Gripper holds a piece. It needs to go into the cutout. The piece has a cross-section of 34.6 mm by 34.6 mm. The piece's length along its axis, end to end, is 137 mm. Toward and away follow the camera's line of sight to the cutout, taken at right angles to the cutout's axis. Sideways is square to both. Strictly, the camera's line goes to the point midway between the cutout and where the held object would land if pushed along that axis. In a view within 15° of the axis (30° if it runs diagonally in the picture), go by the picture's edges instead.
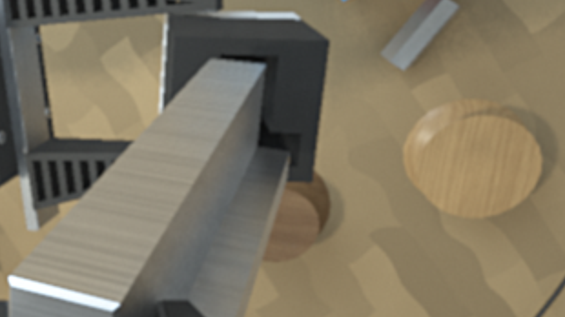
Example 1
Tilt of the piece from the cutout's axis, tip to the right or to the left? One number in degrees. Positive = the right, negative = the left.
16

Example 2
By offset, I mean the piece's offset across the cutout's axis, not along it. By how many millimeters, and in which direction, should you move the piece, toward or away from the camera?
5 mm away from the camera

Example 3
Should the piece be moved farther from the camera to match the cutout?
Yes
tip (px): (232, 117)
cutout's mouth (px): (244, 110)
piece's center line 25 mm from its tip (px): (216, 143)
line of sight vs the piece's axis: 19°
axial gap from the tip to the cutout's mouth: 16 mm
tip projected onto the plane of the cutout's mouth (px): (225, 102)
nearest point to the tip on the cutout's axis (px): (253, 126)
